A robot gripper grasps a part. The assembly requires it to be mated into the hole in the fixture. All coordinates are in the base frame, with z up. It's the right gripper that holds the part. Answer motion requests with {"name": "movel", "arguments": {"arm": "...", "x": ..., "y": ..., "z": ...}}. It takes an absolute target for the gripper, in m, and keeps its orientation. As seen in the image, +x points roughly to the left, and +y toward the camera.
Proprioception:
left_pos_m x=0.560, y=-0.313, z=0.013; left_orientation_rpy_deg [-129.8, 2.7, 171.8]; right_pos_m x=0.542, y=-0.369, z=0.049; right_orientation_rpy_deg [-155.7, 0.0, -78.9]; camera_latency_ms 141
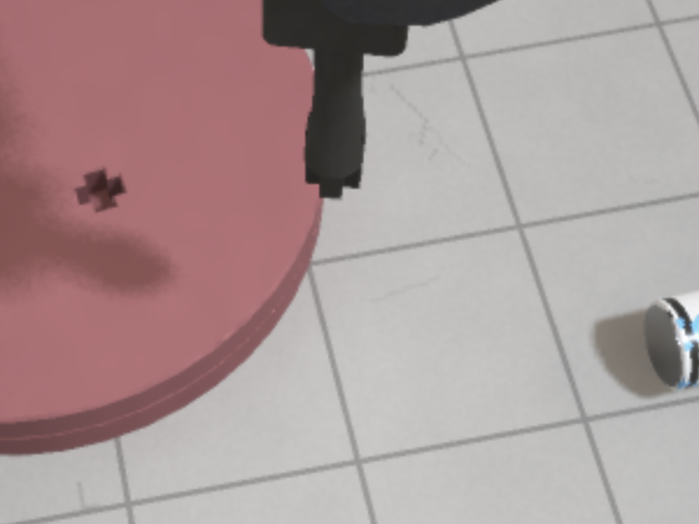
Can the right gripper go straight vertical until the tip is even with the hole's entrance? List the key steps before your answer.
Now at x=0.542, y=-0.369, z=0.049
Move by x=0.000, y=0.000, z=-0.029
x: 0.542 + 0.000 = 0.542
y: -0.369 + 0.000 = -0.369
z: 0.049 - 0.029 = 0.020
=> {"name": "movel", "arguments": {"arm": "right", "x": 0.542, "y": -0.369, "z": 0.020}}
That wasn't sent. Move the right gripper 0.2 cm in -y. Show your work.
Now at x=0.542, y=-0.369, z=0.049
Move by x=0.000, y=-0.002, z=0.000
x: 0.542 + 0.000 = 0.542
y: -0.369 - 0.002 = -0.371
z: 0.049 + 0.000 = 0.049
=> {"name": "movel", "arguments": {"arm": "right", "x": 0.542, "y": -0.371, "z": 0.049}}
